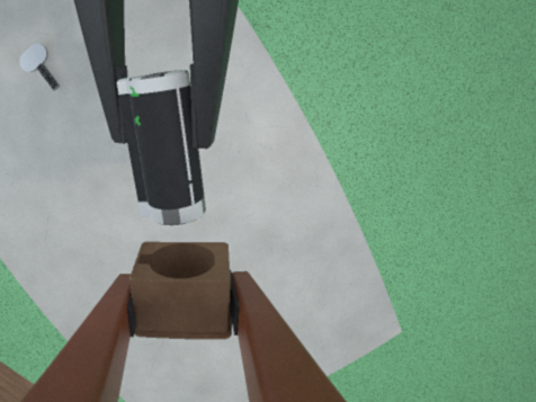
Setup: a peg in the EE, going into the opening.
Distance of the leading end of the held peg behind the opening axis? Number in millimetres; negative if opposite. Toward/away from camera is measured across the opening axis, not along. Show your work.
Tip at (178, 213), opening at (182, 259)
Gap along the axis ≈ 6.8 mm
Pushed straight in, it lands at (178, 228)
Its miss has a component of 31.2 px away from the viewer
Scale that way ≈ 1.29 px/mm
Offset = 31.2 / 1.29 = 24.2 mm
Final answer: +24.2

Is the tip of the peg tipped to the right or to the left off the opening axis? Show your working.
Tip at (178, 213)
50 mm back along its center line: (159, 89)
If it were straight, that would be at (172, 88)
The difference has a component of 12.8 px to the left
At about 2.72 px/mm, that's 12.8 / 2.72 = 4.7 mm
Its tail end leans asin(4.7 / 50) = 5° that way, so its tip points to the right
Final answer: Right

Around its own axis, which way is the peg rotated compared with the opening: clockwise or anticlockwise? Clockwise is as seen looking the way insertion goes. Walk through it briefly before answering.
Across its tip, its midline runs from (148, 214) to (208, 212)
Matched to the opening, that would run from (148, 215) to (209, 210)
So it's rolled about 6° clockwise
Final answer: Clockwise

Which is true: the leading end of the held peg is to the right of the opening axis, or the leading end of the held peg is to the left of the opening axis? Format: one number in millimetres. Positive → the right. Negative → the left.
-0.7

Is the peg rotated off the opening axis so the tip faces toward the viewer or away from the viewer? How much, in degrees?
1 deg toward

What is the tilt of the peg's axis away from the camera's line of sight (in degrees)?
66

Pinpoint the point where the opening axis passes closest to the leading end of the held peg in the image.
(181, 243)
